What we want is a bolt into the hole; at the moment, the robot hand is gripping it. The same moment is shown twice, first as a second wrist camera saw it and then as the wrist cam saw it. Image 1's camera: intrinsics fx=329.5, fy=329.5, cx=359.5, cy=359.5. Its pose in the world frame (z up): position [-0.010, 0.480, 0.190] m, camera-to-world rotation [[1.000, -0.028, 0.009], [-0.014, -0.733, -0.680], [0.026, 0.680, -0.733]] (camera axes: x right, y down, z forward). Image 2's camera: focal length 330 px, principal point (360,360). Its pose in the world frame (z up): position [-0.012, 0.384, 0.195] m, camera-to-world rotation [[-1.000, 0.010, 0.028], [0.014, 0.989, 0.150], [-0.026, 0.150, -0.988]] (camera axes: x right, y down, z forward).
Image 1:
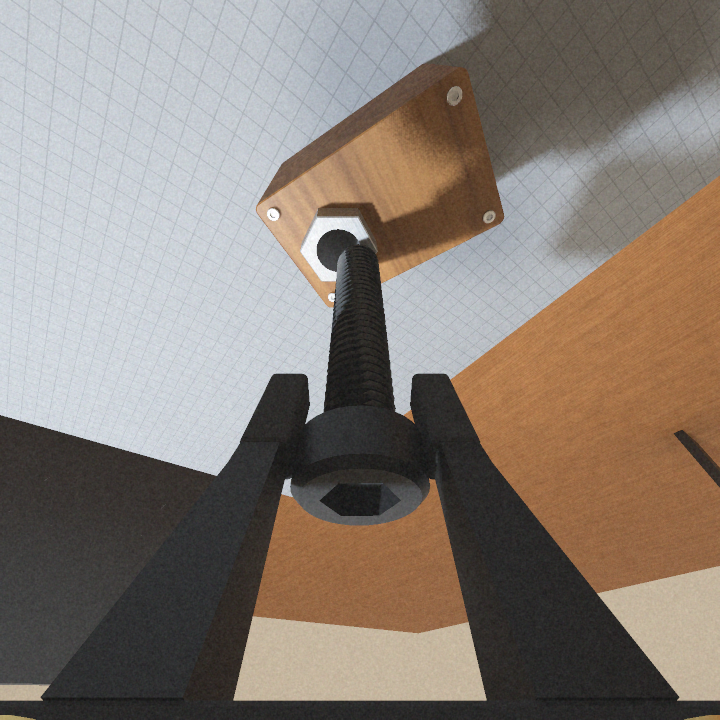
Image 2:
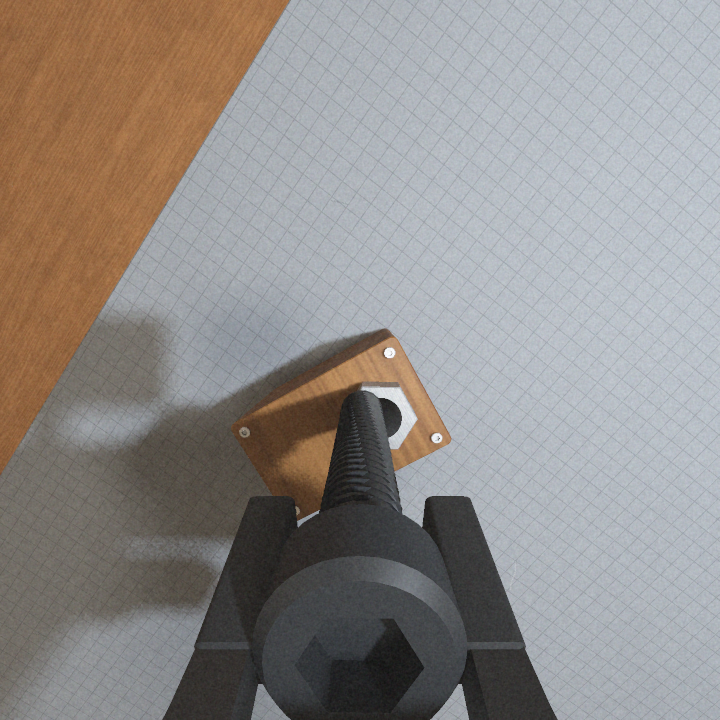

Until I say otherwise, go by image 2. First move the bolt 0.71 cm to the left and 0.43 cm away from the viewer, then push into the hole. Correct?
No. That move goes the wrong way. Shift the bolt 0.71 cm to the right and 0.43 cm away from the viewer. Then guide it straight in.
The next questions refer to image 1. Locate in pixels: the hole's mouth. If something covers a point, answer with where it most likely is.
(338,251)
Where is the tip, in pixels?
(358,263)
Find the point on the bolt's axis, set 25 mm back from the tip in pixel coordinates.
(358,298)
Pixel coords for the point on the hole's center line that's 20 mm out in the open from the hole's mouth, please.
(337,278)
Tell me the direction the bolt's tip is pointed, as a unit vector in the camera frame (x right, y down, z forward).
[-0.01, -0.67, 0.74]
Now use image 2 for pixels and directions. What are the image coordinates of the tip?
(361,409)
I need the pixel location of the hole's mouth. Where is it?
(380,418)
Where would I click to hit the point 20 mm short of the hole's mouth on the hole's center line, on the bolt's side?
(382,438)
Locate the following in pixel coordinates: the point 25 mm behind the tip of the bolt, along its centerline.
(361,434)
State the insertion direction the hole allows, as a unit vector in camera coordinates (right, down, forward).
[0.03, -0.15, 0.99]
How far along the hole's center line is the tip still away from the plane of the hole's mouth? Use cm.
0.13 cm
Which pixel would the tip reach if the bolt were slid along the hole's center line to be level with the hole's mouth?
(361,408)
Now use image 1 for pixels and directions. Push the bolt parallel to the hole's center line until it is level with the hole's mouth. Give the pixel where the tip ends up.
(358,261)
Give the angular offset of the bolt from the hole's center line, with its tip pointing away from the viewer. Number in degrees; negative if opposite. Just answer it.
1
